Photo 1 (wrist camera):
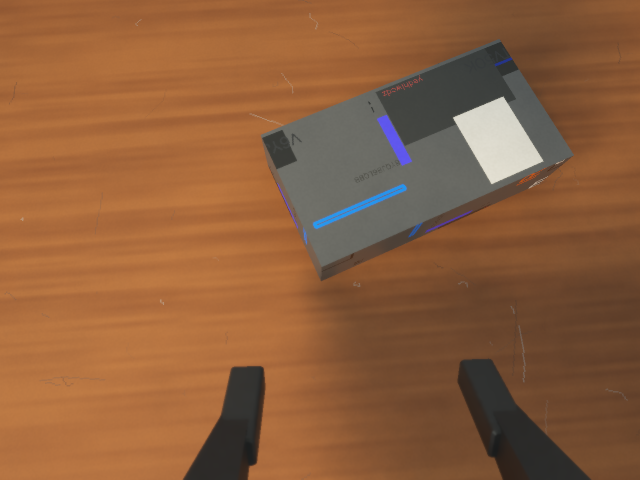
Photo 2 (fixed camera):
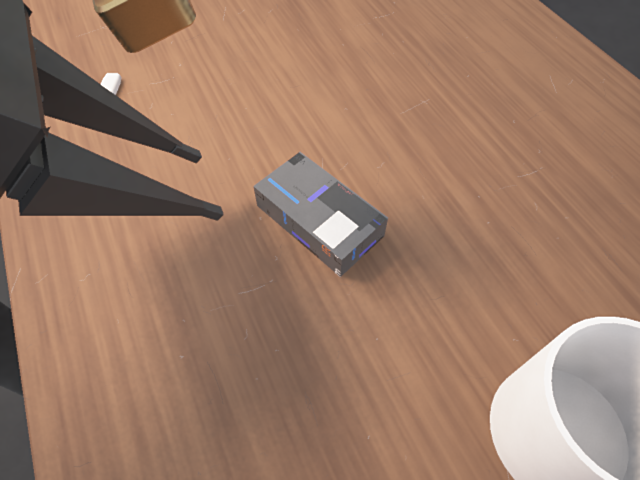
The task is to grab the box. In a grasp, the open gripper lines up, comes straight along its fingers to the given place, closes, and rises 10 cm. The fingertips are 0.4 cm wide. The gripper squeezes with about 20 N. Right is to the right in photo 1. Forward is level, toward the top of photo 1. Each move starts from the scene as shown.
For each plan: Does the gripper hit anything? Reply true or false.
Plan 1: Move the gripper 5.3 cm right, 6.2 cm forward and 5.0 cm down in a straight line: true
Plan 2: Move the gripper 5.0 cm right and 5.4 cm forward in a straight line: false
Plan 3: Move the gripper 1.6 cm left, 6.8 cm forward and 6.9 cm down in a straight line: true
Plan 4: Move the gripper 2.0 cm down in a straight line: false
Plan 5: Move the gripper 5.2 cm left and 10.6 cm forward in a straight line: false
